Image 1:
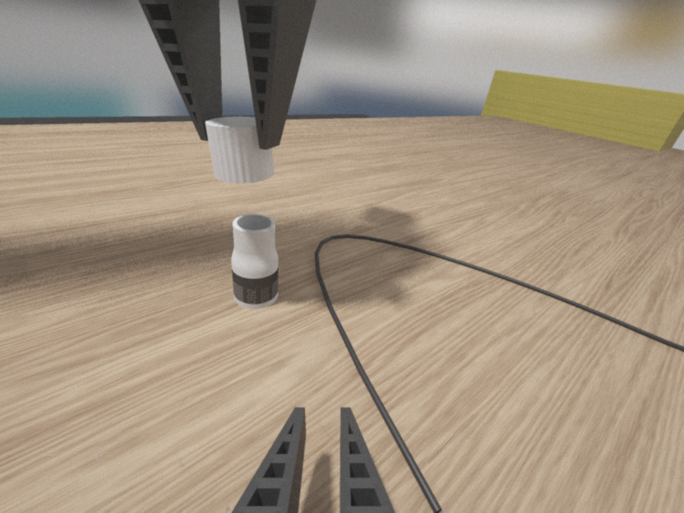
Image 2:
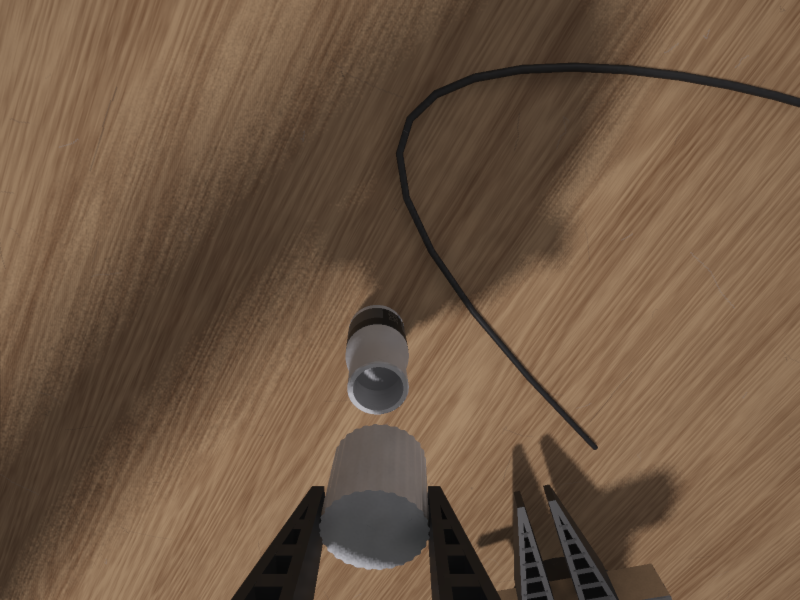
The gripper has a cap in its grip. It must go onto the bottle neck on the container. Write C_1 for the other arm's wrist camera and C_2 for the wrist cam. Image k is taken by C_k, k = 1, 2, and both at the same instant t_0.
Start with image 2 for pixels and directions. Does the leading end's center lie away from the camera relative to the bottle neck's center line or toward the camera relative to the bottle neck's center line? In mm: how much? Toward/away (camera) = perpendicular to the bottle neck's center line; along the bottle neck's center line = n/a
away, 7.0 mm
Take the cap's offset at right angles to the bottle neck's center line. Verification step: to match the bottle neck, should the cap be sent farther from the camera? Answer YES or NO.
NO
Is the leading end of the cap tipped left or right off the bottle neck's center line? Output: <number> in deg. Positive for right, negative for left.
5
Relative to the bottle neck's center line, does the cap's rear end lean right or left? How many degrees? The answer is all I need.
left, 5°
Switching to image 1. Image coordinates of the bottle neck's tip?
[254, 222]
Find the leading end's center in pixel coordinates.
[244, 174]
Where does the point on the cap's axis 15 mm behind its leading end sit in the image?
[241, 143]
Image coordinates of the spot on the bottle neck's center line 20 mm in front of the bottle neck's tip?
[253, 188]
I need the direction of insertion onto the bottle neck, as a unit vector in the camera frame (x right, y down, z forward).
[-0.12, 0.84, 0.52]
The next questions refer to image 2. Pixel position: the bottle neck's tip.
[378, 389]
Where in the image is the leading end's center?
[380, 461]
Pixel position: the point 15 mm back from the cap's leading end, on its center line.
[376, 500]
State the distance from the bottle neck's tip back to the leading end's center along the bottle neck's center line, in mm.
29.9 mm
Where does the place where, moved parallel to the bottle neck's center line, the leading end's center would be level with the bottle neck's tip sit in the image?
[378, 405]
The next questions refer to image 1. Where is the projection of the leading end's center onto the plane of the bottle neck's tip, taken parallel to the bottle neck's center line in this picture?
[247, 227]
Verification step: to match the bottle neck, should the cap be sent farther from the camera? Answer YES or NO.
YES
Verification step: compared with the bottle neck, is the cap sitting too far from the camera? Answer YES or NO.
NO
